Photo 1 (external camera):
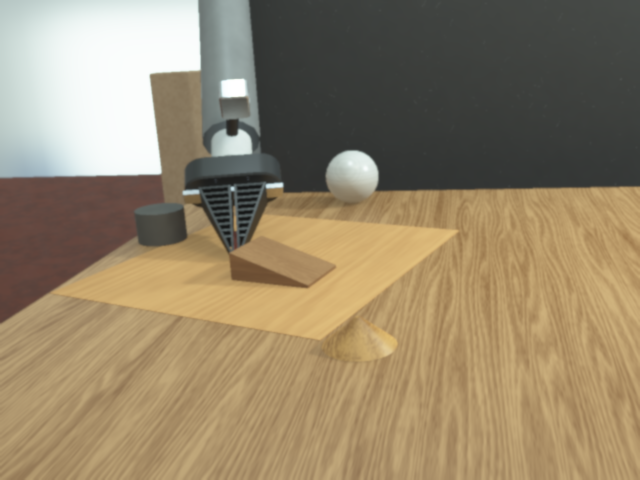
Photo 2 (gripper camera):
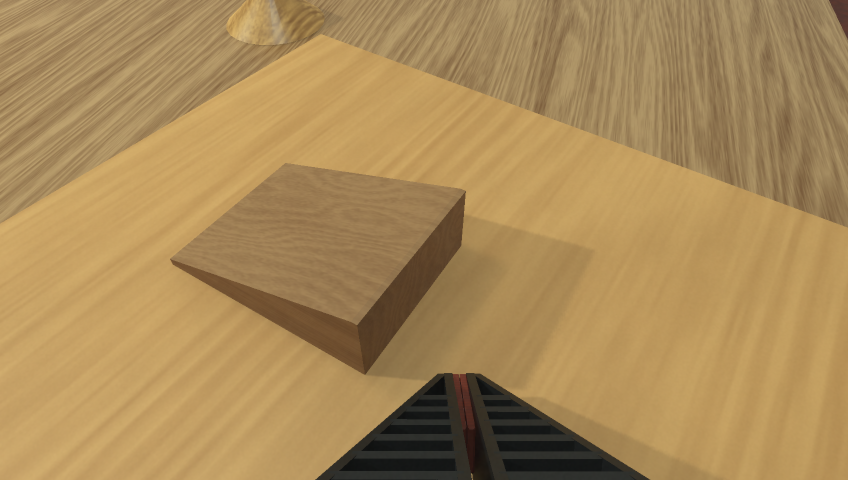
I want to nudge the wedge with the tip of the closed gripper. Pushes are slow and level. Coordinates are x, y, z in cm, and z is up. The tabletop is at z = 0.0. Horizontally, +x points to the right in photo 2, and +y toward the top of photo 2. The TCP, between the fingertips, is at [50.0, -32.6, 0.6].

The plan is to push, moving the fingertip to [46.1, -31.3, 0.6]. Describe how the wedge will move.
It slides, and turns clockwise by about 20° (seen from above).

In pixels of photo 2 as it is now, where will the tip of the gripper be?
[321, 350]

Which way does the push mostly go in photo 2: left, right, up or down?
left

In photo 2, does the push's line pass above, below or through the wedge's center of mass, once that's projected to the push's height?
Below it
